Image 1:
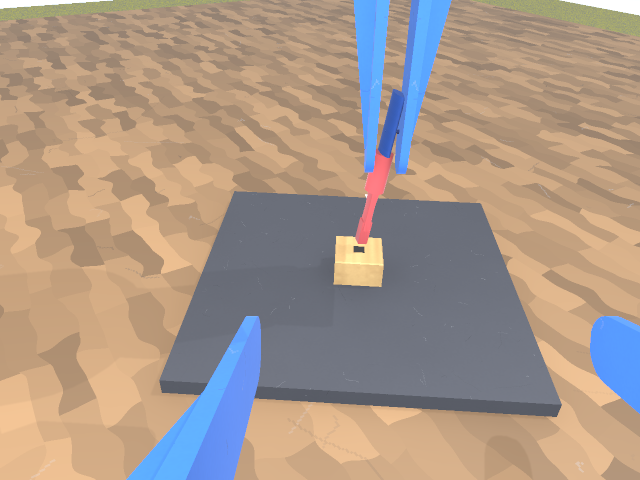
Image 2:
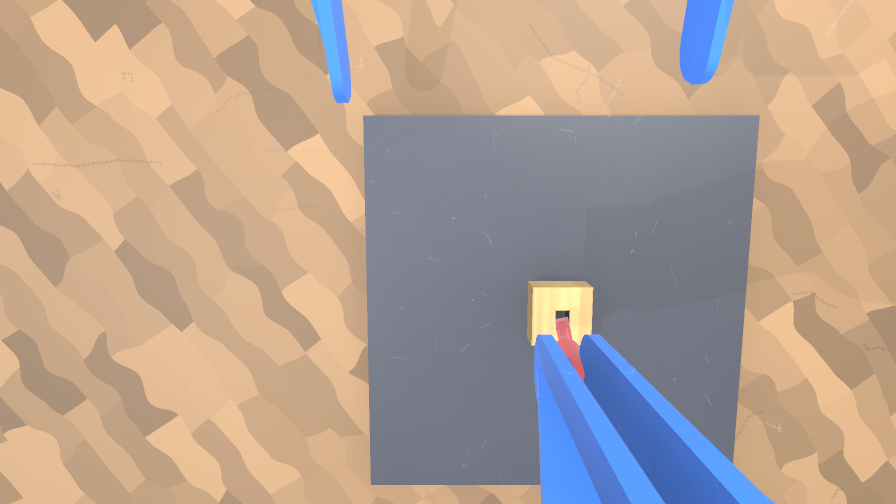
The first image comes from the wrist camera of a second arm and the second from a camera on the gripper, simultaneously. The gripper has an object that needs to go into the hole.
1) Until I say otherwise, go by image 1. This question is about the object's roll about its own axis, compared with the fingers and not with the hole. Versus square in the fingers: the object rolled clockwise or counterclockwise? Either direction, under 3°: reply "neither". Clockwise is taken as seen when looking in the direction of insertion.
Counterclockwise

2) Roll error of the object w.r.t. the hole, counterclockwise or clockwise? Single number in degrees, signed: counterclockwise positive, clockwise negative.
+15

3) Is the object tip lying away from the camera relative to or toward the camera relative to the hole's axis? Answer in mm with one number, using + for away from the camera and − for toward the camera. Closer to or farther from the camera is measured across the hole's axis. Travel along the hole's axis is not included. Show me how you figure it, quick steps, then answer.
Image 1: tip at [360, 241], hole at [359, 249]
Image 2: tip at [562, 323], hole at [562, 317]
Let g be the gap along the axis, d the offset away from image 1's camera, and s the offset to the right in image 1
s ≈ 0.4 mm
In image 1 it looks 2.9 mm out along the axis: 0.82 g + 0.57 d = 2.9
In image 2 it looks -0.9 mm across the axis (right is positive): -0.66 d - 0.75 s = -0.9
Solving: g = 2.9 mm, d = 0.9 mm
Answer: +0.9

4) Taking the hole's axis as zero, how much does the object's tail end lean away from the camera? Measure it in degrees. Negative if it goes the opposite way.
+5

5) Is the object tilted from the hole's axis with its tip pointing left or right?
Left

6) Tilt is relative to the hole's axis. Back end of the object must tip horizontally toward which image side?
Left
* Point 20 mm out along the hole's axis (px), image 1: [362, 202]
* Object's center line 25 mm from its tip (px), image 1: [376, 180]
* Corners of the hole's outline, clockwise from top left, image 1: [353, 246], [364, 246], [364, 252], [353, 252]
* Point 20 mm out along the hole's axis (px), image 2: [577, 337]
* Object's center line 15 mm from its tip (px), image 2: [565, 342]
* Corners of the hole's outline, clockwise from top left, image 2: [555, 310], [569, 310], [569, 324], [555, 324]
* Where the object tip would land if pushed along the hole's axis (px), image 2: [560, 320]
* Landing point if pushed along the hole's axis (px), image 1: [360, 247]

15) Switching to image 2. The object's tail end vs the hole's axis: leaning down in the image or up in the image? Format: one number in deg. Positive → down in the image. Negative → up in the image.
+4

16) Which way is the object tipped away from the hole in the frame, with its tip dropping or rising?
rising
